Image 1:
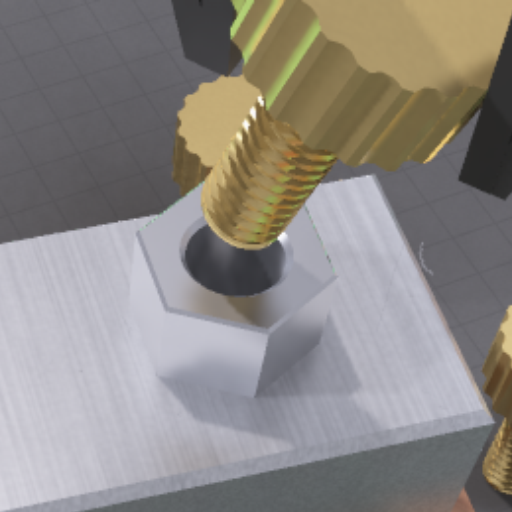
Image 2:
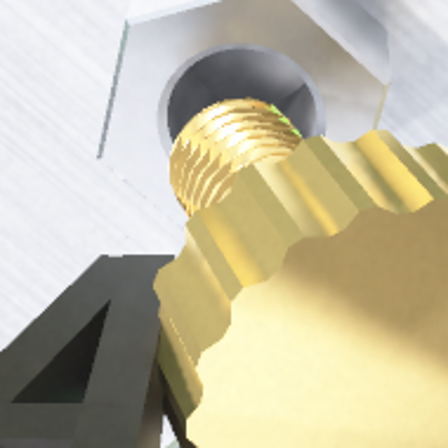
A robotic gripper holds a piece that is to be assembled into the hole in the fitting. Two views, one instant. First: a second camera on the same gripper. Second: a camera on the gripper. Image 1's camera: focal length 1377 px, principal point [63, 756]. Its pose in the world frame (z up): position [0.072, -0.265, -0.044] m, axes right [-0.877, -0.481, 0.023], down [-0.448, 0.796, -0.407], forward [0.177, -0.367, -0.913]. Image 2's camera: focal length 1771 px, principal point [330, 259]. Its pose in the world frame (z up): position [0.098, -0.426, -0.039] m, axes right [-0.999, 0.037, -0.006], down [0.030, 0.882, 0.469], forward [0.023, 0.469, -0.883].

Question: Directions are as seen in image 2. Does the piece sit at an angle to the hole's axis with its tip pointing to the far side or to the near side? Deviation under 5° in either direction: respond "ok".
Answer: ok

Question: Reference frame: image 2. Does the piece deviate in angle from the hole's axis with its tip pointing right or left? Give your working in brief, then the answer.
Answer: Tip at [233, 160]
30 mm back along its center line: [376, 367]
If it were straight, that would be at [204, 384]
The difference has a component of 169.0 px right
At about 17.63 px/mm, that's 169.0 / 17.63 = 9.6 mm
Its back end leans asin(9.6 / 30) = 19° that way, so its tip points left
=> Left
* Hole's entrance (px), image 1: [236, 252]
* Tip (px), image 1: [241, 210]
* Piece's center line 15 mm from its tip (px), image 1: [307, 116]
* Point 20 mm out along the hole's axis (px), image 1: [265, 99]
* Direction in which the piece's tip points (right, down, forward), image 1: [-0.30, 0.24, 0.92]
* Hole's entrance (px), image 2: [241, 122]
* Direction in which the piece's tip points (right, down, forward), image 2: [-0.32, -0.44, 0.84]
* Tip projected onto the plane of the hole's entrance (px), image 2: [238, 126]
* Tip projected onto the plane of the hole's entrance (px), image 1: [233, 253]
